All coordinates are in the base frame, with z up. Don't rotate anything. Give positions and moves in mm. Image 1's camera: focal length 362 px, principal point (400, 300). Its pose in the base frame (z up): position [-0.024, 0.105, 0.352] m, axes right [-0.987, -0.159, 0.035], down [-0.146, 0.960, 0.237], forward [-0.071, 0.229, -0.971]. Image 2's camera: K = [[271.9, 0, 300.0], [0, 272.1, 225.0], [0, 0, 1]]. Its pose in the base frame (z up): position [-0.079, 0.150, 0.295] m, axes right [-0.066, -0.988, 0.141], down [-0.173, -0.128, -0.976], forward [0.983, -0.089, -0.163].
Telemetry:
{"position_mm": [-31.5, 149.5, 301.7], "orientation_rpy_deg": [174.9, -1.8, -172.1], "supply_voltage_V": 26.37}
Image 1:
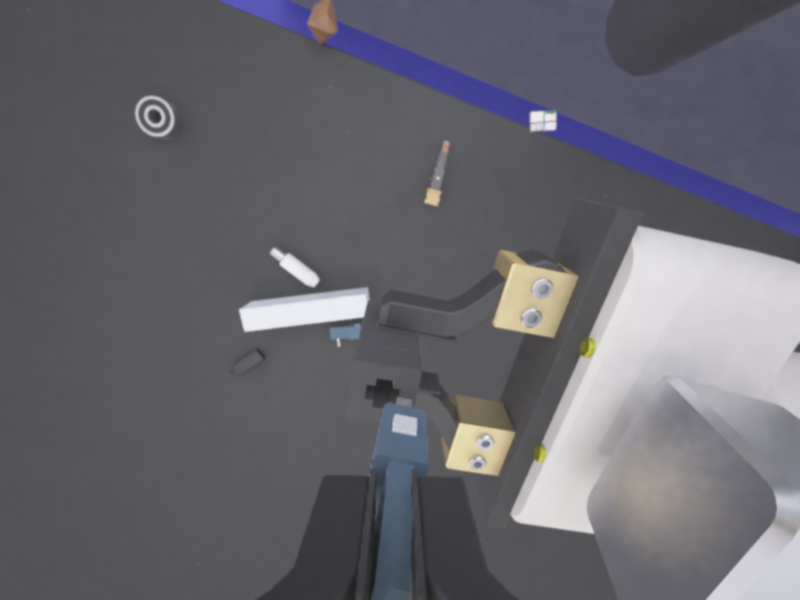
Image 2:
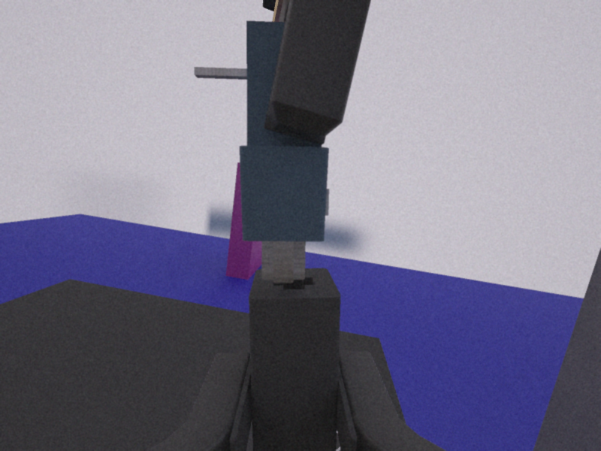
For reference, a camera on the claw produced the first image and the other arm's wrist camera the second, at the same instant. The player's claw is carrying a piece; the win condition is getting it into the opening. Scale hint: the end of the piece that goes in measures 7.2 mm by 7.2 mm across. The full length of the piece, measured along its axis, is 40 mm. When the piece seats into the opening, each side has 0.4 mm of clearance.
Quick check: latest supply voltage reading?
26.37 V
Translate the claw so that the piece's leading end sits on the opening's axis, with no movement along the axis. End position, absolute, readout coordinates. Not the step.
[-26.9, 147.6, 301.9]
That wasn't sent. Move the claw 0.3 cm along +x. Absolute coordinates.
[-28.5, 149.5, 301.7]
